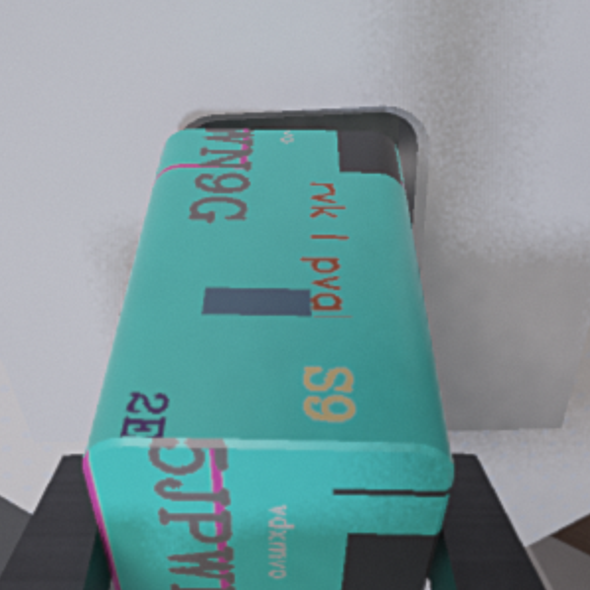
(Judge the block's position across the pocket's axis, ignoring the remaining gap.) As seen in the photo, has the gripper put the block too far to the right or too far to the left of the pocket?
It has put it too far to the left.
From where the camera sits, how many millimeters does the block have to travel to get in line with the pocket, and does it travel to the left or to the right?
5 mm, to the right
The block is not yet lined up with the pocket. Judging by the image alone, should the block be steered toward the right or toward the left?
Toward the right
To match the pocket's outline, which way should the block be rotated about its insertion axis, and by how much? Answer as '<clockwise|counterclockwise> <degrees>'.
counterclockwise 4
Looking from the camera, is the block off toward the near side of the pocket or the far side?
Near side
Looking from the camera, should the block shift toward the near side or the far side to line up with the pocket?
Far side
